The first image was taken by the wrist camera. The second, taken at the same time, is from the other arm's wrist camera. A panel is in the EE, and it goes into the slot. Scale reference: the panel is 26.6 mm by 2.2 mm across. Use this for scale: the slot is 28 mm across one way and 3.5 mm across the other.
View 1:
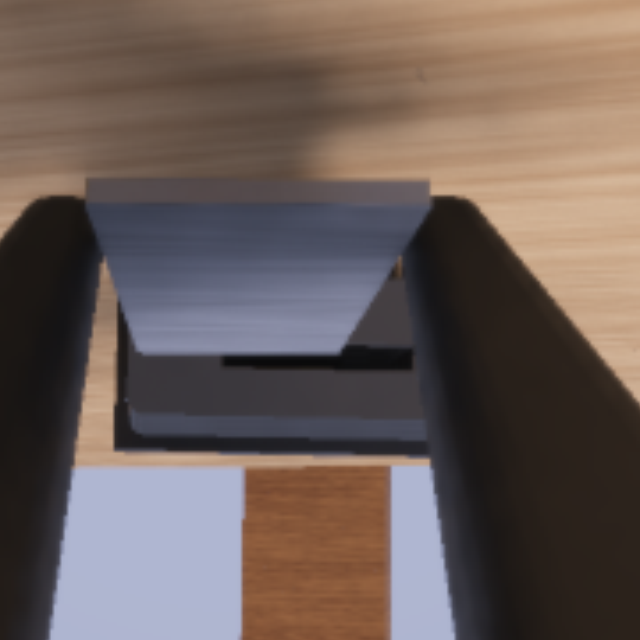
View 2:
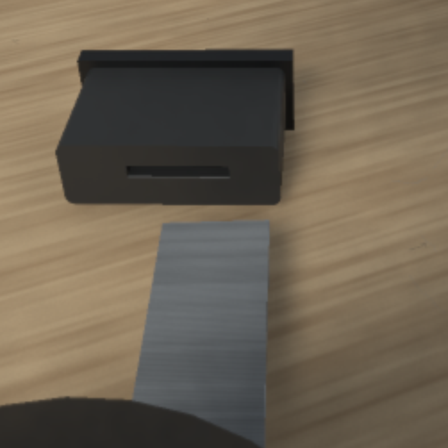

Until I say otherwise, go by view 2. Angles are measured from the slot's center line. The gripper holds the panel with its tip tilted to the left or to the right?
The tip is tilted to the left.

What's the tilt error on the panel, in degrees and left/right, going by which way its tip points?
2° left

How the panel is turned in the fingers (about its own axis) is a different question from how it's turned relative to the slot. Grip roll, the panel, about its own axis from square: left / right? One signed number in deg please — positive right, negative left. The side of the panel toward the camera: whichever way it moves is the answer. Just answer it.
0

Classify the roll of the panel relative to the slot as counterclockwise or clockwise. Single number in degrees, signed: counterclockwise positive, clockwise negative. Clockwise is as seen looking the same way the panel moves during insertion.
+1

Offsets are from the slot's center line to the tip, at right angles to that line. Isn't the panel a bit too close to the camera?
Yes

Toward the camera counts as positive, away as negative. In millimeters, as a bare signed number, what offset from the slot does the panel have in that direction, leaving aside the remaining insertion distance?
4

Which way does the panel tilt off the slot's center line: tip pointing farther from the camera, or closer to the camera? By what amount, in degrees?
Farther, 1°

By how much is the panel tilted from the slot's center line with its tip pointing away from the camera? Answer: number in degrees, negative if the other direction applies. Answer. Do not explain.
+1
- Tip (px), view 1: (238, 345)
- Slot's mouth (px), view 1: (317, 356)
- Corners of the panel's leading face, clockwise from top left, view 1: (138, 336), (338, 337), (338, 353), (138, 353)
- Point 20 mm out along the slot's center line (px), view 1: (333, 337)
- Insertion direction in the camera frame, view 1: [-0.06, 0.21, 0.97]
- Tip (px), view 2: (216, 224)
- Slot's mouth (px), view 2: (177, 172)
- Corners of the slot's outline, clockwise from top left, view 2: (126, 166), (228, 167), (229, 177), (127, 176)
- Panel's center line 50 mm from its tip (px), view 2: (199, 392)
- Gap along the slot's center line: 22 mm
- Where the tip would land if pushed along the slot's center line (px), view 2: (224, 167)
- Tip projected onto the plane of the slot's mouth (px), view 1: (230, 365)
